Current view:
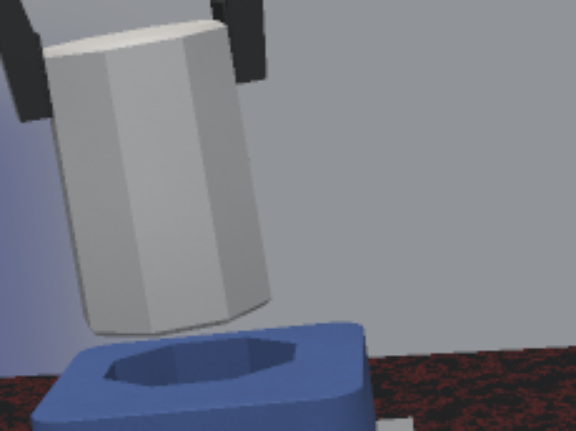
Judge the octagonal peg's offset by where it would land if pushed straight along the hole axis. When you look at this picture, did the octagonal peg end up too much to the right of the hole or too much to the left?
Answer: left
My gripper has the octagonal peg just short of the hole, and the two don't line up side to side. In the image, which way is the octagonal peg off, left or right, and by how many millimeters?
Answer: Left, 4 mm
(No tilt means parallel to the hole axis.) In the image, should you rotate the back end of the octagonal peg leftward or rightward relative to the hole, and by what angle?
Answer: Rightward, 2°
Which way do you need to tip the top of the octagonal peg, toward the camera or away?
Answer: away
